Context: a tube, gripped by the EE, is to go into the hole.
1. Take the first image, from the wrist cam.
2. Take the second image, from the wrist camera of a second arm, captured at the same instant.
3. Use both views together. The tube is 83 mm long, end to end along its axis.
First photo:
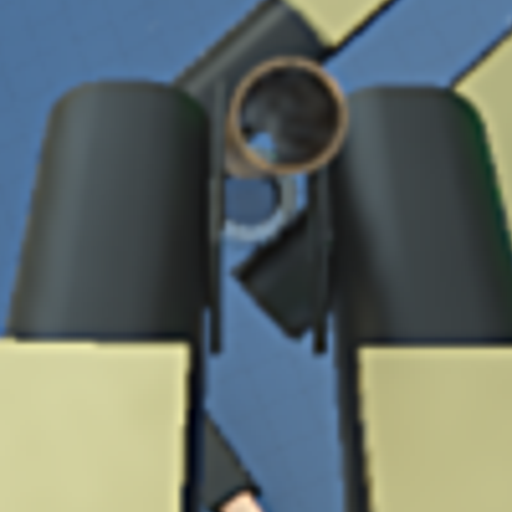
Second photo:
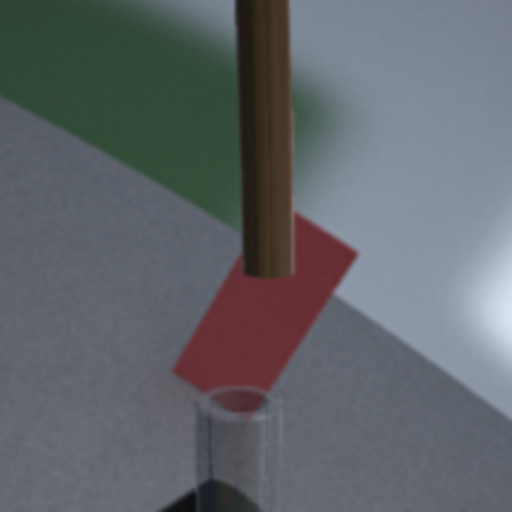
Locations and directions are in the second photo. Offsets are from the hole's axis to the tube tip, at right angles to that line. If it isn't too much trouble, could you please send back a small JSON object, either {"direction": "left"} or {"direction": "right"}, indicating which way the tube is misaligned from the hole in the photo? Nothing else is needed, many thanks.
{"direction": "right"}
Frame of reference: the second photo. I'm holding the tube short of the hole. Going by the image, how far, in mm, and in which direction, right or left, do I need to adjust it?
3.2 mm, left
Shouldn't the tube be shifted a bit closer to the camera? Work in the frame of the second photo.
No
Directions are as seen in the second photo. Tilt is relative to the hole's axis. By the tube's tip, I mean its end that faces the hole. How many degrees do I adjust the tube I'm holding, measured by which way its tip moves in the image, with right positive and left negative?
-1.9°
